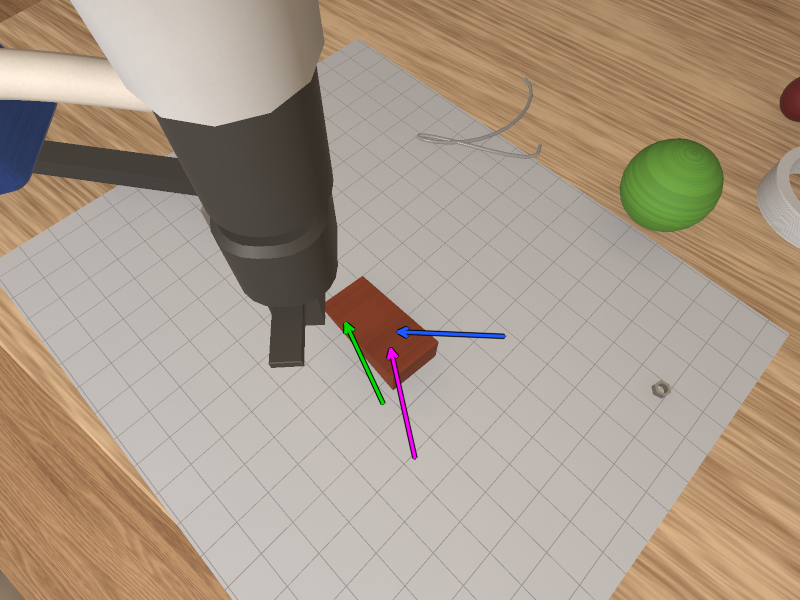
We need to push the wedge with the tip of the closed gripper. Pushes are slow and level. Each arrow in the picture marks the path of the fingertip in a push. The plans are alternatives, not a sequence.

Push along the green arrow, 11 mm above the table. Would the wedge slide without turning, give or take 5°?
No

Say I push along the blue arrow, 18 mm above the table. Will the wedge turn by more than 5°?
Yes
